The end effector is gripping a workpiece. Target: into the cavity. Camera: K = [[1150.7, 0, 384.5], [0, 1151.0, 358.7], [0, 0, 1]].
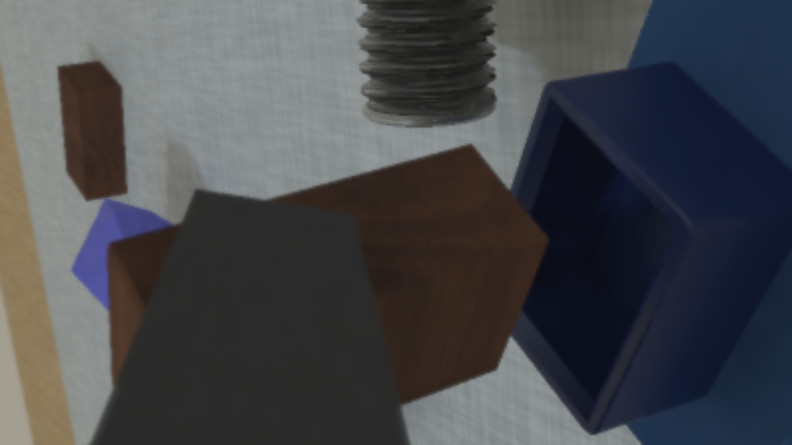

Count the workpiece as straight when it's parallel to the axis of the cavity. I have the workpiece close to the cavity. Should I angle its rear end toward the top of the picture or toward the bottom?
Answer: Top

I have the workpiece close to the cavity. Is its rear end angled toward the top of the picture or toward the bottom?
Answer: Bottom

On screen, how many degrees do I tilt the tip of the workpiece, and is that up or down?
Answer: 4°, down

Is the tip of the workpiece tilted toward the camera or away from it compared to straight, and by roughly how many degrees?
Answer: Toward the camera, 2°

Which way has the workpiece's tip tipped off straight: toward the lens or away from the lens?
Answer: Toward the lens, by 2°.

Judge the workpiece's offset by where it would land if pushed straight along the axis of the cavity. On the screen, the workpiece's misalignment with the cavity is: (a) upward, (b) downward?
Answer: (a) upward

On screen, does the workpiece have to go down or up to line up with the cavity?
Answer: Down

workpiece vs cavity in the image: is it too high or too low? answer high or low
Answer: high

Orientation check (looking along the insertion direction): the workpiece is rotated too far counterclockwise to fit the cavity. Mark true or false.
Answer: False

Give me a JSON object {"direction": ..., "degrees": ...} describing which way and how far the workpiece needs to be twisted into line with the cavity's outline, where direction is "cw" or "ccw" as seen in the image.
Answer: {"direction": "ccw", "degrees": 4}

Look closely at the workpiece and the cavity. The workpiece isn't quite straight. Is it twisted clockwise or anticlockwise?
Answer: clockwise

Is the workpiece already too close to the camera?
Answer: Yes

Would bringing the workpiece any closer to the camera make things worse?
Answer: Yes

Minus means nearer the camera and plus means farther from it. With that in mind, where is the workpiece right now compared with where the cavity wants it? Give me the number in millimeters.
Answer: -4 mm
